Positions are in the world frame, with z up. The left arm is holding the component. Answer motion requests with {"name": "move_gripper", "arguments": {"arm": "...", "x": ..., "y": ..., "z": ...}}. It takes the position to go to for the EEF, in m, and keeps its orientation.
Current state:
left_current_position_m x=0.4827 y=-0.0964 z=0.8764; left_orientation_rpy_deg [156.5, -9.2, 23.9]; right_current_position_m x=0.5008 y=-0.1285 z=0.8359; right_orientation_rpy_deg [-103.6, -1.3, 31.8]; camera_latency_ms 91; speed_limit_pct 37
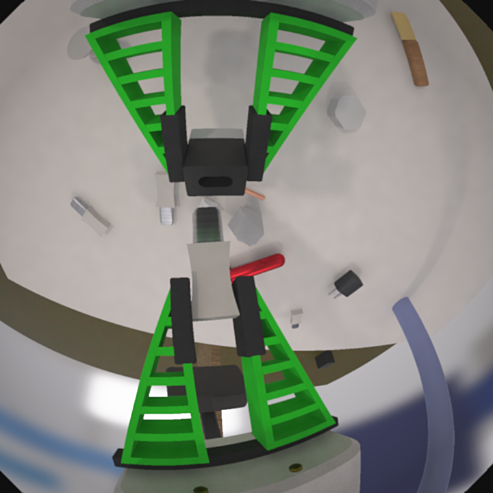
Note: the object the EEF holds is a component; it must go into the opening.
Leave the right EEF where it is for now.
{"name": "move_gripper", "arguments": {"arm": "right", "x": 0.5008, "y": -0.1285, "z": 0.8359}}
